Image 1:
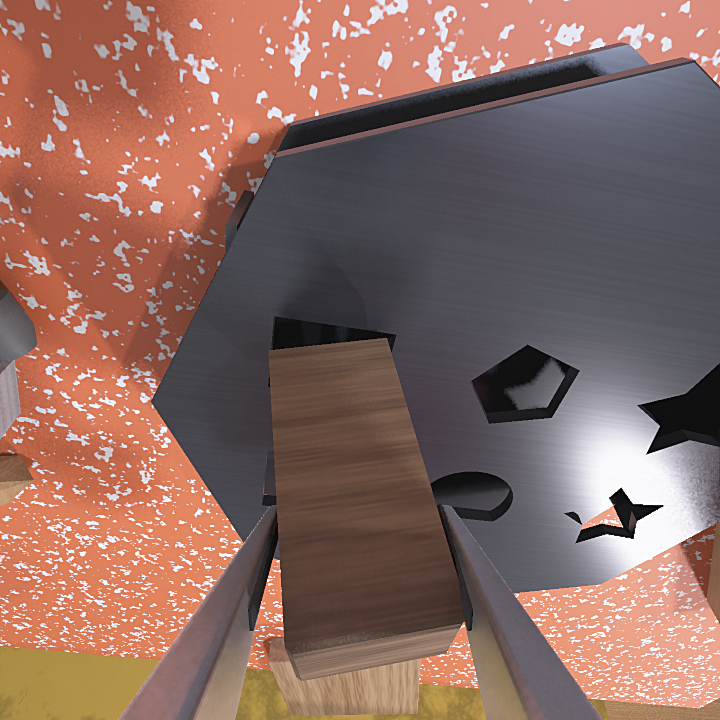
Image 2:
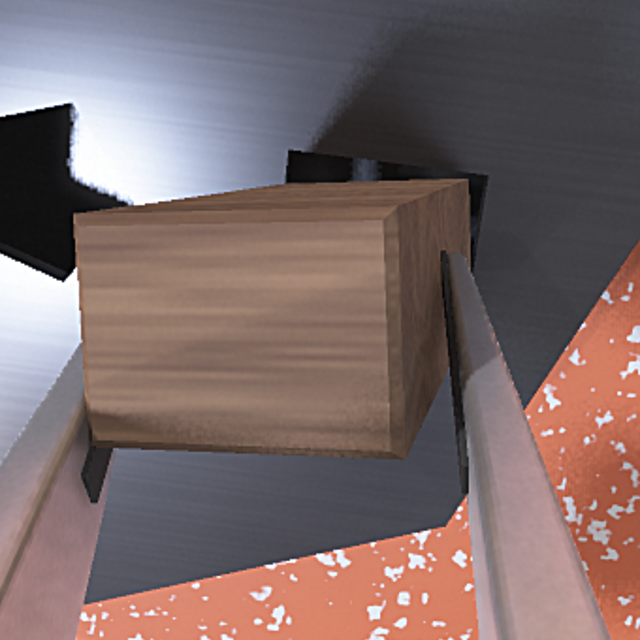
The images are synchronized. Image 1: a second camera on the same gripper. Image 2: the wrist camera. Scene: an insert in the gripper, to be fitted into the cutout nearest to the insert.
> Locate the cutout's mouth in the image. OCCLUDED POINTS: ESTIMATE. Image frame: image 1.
(329, 361)
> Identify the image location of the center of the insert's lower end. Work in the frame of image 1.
(329, 370)
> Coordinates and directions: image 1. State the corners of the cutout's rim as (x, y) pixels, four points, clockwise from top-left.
(273, 316), (396, 334), (378, 401), (268, 386)
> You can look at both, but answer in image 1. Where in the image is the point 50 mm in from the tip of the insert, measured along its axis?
(355, 525)
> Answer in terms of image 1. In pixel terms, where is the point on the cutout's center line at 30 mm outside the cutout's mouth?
(324, 430)
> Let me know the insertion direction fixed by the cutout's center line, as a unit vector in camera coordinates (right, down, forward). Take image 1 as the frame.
[0.00, -0.62, 0.78]
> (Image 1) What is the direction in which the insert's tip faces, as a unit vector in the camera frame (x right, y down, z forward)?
[-0.17, -0.72, 0.67]
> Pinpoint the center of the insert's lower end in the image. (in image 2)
(376, 249)
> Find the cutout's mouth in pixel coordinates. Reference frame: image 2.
(378, 235)
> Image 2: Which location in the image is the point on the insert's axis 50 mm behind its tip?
(303, 292)
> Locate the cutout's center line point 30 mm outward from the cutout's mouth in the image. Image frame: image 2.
(375, 281)
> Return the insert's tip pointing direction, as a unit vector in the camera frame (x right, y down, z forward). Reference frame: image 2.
[0.23, -0.10, 0.97]
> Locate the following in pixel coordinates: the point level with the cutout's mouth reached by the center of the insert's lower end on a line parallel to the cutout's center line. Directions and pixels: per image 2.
(377, 241)
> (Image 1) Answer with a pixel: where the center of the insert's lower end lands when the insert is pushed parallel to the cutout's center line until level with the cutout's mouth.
(330, 358)
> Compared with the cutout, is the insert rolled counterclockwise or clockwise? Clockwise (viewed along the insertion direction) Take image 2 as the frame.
counterclockwise
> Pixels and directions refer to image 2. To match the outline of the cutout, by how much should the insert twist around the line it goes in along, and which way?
Clockwise, 10°.
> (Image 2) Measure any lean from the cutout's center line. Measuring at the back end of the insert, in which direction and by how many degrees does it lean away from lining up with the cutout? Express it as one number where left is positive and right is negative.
+10°
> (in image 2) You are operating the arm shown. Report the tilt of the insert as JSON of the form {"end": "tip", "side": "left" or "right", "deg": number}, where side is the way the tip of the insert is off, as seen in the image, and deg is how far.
{"end": "tip", "side": "right", "deg": 10}
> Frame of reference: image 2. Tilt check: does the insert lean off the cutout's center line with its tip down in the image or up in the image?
down
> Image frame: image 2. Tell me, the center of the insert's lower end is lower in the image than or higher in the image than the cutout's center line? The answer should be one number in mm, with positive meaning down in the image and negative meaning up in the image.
1.2
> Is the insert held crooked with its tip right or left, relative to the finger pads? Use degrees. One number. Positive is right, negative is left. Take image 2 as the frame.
10
